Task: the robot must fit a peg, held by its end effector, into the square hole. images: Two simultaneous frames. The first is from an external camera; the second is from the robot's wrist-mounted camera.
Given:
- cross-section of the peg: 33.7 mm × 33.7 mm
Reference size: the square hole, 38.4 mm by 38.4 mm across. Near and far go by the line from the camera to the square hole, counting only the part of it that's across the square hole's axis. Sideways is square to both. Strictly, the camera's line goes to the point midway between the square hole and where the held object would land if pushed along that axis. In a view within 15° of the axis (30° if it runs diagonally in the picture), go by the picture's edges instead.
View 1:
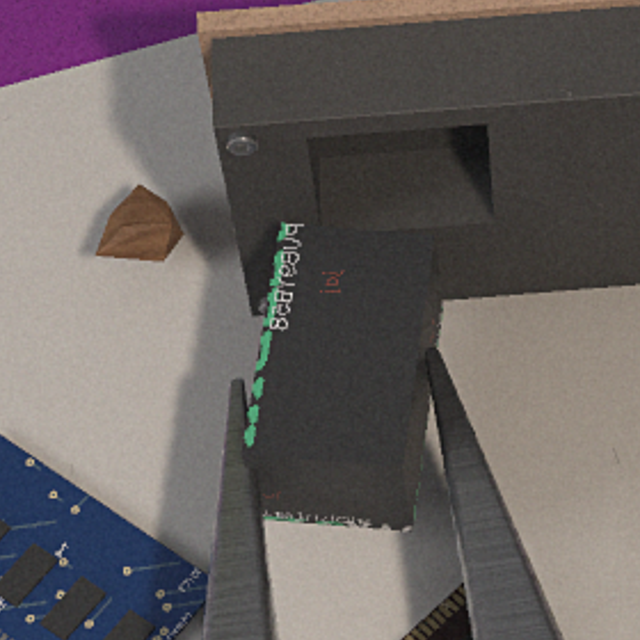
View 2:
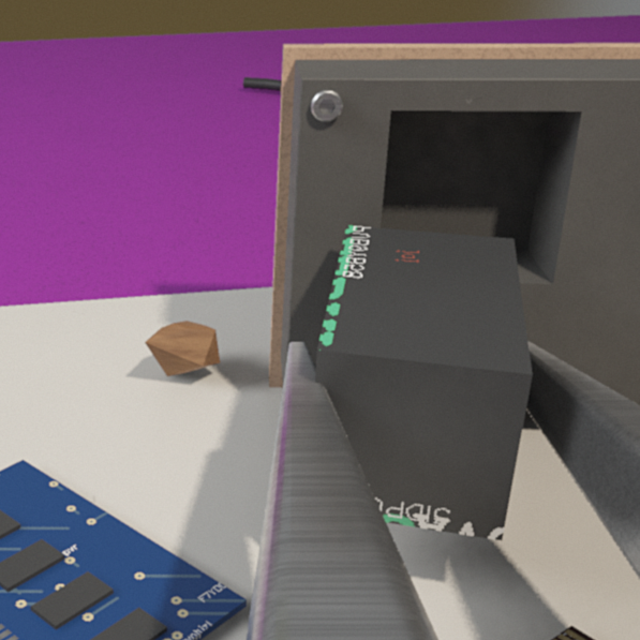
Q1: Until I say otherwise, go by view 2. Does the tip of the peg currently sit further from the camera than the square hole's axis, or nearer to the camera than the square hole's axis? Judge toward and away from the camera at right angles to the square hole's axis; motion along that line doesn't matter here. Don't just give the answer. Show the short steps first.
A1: View 2: leading end at (420, 303), square hole at (474, 199)
View 1: leading end at (363, 265), square hole at (402, 181)
Let g be the gap along the axis, d the offset away from view 2's camera, and s the offset to the right in view 2
s ≈ -20.2 mm
In view 2 it looks 12.2 mm out along the axis: 0.37 g + 0.92 d + 0.11 s = 12.2
In view 1 it looks 18.1 mm out along the axis: 0.83 g + 0.46 d - 0.31 s = 18.1
Solving: g = 7.2 mm, d = 12.8 mm
So: further

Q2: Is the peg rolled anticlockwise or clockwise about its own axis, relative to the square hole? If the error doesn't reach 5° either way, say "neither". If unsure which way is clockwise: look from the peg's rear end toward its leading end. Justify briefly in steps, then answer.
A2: Across its leading end, its midline runs from (341, 295) to (502, 311)
Matched to the square hole, that would run from (341, 295) to (502, 311)
So it's rolled about 0°
So: neither

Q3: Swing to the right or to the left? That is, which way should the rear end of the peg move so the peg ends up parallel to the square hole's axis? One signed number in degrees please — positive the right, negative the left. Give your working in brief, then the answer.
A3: Leading end at (420, 303)
50 mm back along its center line: (412, 430)
If it were straight, that would be at (469, 419)
The difference has a component of 56.0 px to the left
At about 5.9 px/mm, that's 56.0 / 5.9 = 9.5 mm
Its rear end leans asin(9.5 / 50) = 11° that way, so its leading end points to the right
So: 11

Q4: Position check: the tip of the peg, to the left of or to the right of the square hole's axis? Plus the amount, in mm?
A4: left, 20.2 mm
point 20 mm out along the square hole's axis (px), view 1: (407, 259)
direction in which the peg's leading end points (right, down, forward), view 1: [0.09, -0.86, 0.50]
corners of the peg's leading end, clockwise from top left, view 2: (347, 225), (513, 238), (491, 378), (336, 360)
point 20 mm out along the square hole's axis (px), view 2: (496, 230)
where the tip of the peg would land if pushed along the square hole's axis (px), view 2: (414, 290)
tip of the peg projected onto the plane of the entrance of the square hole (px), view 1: (362, 238)

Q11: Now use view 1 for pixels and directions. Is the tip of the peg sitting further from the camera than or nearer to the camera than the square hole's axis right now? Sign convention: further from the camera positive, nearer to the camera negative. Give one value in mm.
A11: 21.9

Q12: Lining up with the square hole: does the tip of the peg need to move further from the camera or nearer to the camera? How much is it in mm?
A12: nearer, 21.9 mm
